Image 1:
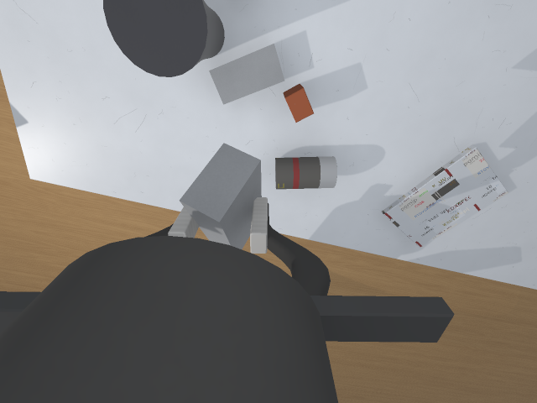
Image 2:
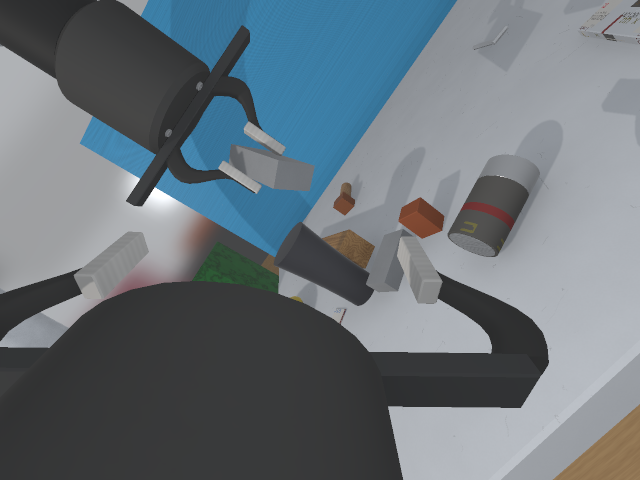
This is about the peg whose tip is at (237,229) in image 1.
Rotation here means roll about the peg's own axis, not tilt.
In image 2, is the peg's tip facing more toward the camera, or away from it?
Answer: Toward
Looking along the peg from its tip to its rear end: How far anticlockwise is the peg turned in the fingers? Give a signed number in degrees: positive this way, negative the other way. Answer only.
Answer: 28
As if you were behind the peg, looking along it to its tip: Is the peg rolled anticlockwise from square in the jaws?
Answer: No
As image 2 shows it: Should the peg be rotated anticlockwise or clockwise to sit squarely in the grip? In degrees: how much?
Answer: Clockwise, 28 degrees
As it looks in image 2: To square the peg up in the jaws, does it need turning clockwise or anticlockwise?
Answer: Clockwise
